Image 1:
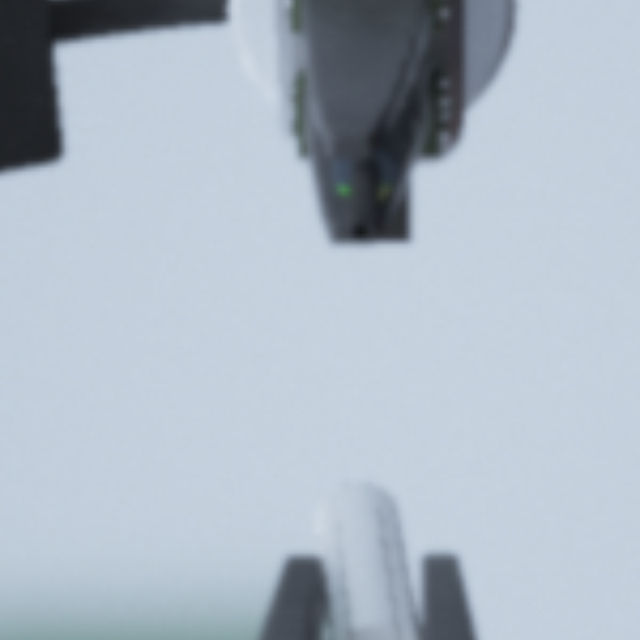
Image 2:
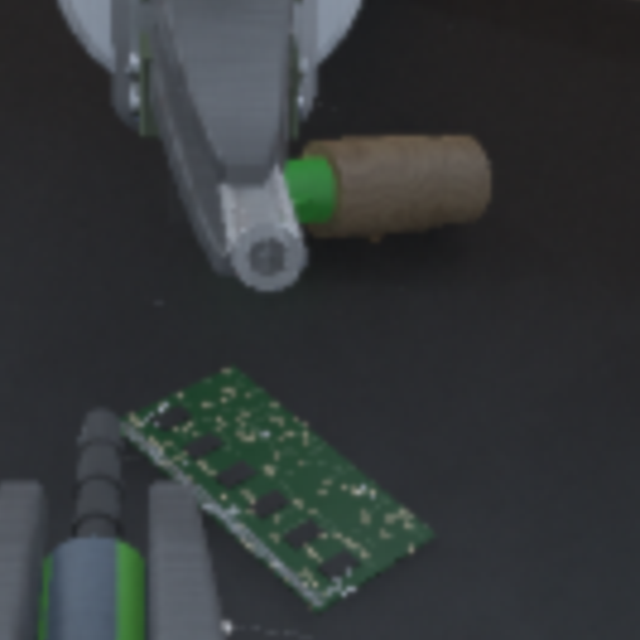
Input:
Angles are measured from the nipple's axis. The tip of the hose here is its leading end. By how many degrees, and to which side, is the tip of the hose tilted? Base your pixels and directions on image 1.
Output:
6° to the left

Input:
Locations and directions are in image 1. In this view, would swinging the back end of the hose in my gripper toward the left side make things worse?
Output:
No

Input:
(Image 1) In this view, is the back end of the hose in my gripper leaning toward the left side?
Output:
No

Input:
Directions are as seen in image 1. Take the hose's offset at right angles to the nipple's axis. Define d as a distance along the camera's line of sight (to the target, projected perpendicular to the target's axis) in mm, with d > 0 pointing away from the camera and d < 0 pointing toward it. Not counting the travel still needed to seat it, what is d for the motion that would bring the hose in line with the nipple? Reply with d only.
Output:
-21

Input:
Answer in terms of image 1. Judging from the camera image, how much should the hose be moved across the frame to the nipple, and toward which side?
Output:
2 mm toward the left

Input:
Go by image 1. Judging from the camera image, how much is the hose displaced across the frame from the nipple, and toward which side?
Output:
2 mm toward the right
